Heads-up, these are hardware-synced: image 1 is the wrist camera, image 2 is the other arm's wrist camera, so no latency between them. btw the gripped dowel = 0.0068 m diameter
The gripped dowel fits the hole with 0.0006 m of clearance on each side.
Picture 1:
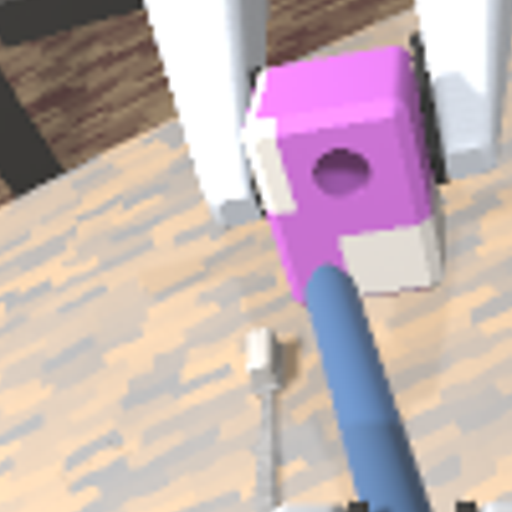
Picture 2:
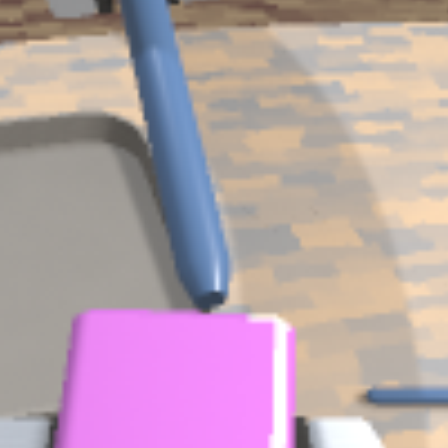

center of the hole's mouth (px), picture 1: (342, 173)
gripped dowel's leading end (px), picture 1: (326, 278)
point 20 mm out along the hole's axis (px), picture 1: (331, 258)
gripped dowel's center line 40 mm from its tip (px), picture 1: (379, 454)
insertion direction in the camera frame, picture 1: [0.02, -0.71, 0.71]
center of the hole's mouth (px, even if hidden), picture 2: (176, 350)
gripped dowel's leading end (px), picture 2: (210, 300)
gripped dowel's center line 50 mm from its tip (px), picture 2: (144, 9)
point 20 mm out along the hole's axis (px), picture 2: (187, 208)
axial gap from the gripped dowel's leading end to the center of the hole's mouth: 12 mm
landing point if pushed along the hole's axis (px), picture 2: (205, 389)
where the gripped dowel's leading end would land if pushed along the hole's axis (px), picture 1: (333, 225)
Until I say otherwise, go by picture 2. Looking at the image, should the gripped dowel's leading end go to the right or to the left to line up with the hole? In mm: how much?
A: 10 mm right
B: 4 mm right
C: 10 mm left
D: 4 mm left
D
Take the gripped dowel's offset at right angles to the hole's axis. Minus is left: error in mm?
4 mm
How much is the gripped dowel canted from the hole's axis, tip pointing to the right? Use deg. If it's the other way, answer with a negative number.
+14
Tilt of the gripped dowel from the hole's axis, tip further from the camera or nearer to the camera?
further
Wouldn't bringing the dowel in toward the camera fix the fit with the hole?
Yes
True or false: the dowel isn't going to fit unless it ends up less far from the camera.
True
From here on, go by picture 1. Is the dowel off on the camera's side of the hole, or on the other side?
the other side
